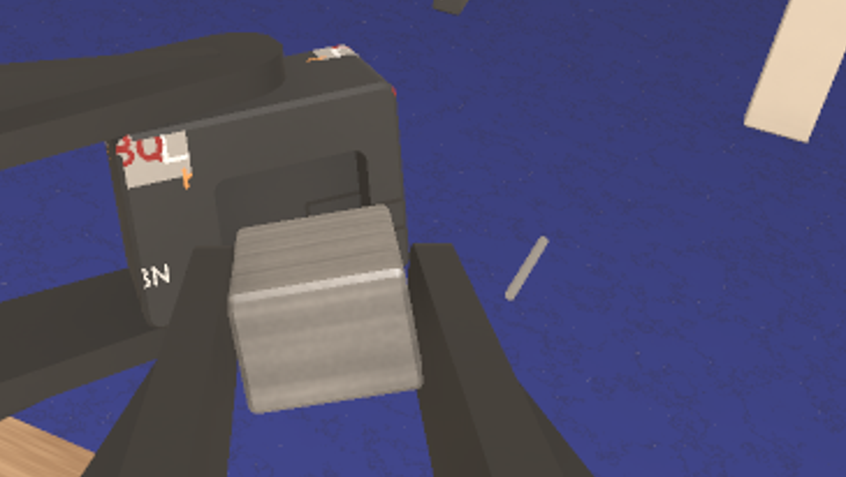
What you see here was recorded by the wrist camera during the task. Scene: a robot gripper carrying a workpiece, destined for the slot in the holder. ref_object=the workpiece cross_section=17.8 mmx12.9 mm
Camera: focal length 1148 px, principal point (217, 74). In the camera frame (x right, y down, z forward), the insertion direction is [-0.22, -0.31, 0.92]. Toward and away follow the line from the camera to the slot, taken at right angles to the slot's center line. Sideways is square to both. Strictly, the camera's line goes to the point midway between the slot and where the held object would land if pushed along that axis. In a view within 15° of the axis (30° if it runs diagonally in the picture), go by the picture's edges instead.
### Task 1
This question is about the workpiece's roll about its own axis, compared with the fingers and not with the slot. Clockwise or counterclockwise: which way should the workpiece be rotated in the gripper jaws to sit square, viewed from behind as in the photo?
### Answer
Clockwise
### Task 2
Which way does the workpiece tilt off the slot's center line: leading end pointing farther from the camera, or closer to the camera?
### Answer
Farther
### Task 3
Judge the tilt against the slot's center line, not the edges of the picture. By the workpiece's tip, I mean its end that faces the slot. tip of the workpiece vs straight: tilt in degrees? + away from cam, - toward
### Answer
+15°
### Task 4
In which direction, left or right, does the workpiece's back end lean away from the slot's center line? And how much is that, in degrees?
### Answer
Left, 10 deg
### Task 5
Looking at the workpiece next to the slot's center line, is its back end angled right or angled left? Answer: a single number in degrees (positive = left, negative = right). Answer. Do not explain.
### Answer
10
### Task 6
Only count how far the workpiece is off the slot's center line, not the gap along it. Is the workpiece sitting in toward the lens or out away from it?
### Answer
out
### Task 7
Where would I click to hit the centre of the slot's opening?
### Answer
(296, 217)
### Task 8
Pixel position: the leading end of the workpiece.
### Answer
(321, 266)
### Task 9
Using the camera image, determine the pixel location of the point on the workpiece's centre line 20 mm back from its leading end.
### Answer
(325, 338)
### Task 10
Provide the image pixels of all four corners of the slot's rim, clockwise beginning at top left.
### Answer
(212, 181), (365, 148), (375, 250), (227, 285)
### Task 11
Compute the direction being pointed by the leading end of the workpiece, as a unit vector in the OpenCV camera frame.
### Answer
[0.07, -0.20, 0.98]
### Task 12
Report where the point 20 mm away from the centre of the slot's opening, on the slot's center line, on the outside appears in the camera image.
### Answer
(349, 297)
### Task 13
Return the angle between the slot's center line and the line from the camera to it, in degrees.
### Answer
31 deg
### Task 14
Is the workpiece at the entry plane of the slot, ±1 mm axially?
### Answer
No
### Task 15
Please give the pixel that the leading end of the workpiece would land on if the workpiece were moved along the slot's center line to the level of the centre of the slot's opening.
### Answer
(300, 234)
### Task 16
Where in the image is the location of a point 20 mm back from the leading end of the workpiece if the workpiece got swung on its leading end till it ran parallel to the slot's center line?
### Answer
(381, 359)
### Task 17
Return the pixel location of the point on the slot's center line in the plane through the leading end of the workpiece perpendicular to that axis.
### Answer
(317, 248)
